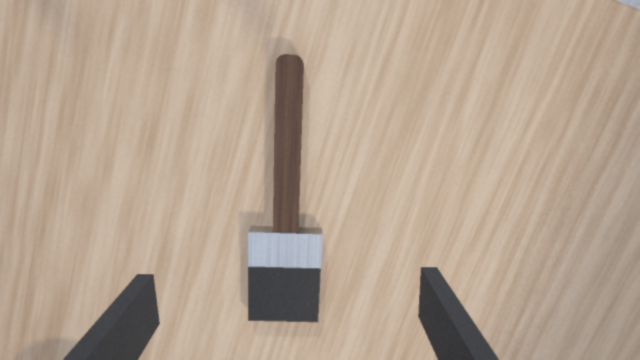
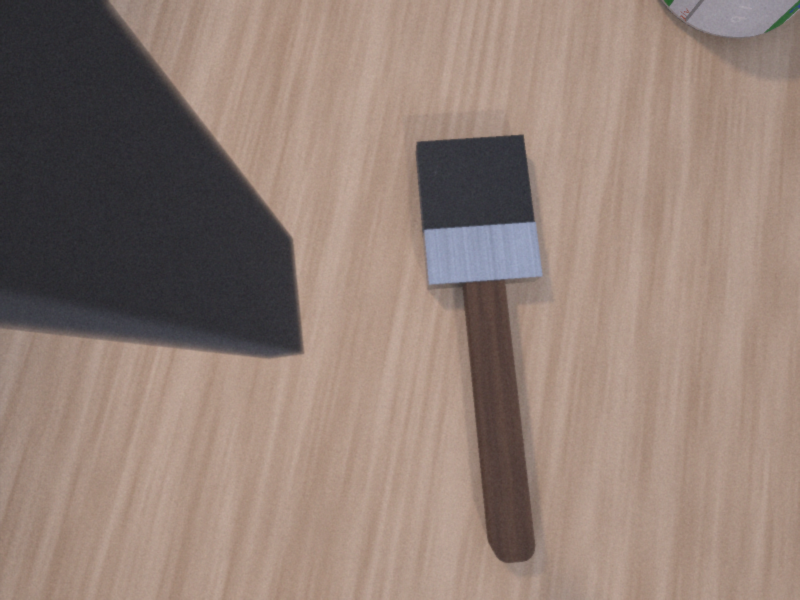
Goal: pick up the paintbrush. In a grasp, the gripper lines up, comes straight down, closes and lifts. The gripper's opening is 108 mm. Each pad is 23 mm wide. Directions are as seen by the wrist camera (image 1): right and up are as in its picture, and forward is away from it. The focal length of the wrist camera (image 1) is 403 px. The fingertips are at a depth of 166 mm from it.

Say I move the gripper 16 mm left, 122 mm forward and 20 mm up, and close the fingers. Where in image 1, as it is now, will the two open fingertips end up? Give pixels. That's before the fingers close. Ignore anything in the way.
[203, 219] and [354, 216]

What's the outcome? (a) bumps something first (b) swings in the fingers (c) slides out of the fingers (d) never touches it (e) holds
e
